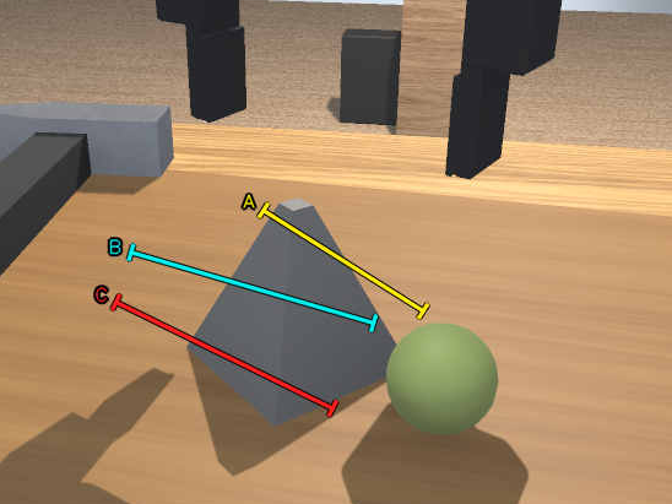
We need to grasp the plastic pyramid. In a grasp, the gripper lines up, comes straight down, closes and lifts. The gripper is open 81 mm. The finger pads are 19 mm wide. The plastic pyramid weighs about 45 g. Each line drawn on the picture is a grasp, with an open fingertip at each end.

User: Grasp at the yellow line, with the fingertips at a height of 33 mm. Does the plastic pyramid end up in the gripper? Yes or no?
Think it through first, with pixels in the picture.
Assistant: Open fingertips: (263, 210) and (423, 311)
Way in: clear.
The fingers overlap it by 19 mm from their tips.
Width at the pads: 21 mm
Once gripped, the pads press on it about 25° from head-on.
Weight: about 45 g
Center of mass: (296, 315), 7 mm horizontally from the middle of where it's gripped
The pads can hold that.
Answer: Yes
